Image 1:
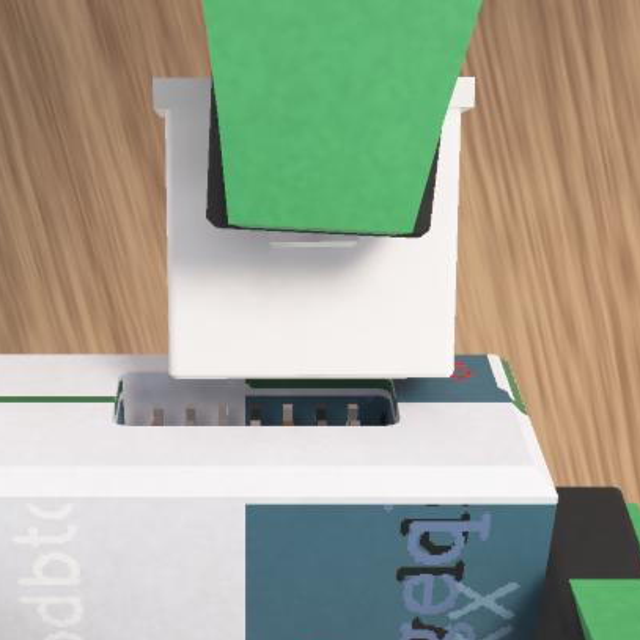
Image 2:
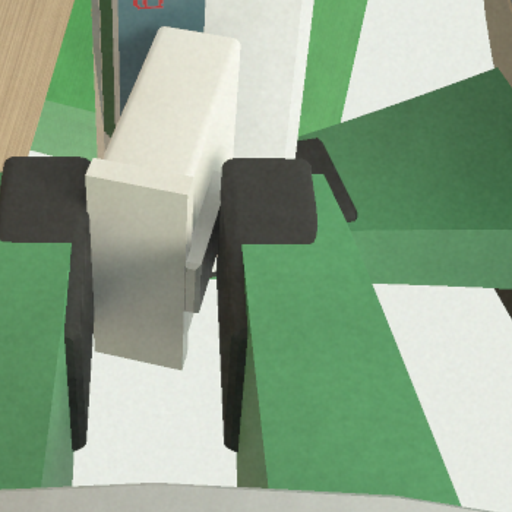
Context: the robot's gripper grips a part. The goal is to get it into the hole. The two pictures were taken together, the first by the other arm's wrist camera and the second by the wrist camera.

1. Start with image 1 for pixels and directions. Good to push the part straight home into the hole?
No. Swing the part's back end 21.5 deg toward the camera, pivoting on its leading end. Shift the part 4.0 mm left. Then slide it straight in.

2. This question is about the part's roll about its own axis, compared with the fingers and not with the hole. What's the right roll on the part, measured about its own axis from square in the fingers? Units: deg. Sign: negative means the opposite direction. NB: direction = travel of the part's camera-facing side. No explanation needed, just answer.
0.0

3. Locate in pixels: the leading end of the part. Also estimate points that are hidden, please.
(309, 372)

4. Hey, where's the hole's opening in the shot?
(255, 397)

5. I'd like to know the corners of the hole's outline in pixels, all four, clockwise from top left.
(119, 371), (390, 371), (401, 425), (110, 425)

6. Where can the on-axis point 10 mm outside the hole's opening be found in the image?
(256, 275)

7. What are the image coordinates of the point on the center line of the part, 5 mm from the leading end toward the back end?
(309, 304)

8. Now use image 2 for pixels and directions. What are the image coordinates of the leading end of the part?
(196, 117)

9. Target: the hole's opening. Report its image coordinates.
(192, 132)

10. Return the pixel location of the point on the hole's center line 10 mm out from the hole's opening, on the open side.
(206, 205)

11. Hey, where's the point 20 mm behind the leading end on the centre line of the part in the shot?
(139, 273)

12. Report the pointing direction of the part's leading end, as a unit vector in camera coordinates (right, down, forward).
[0.25, -0.67, 0.70]

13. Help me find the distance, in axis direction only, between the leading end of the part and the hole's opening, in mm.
2.2 mm

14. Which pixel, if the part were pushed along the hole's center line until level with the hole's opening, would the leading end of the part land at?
(193, 101)

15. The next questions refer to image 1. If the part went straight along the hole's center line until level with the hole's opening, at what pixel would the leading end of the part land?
(308, 397)
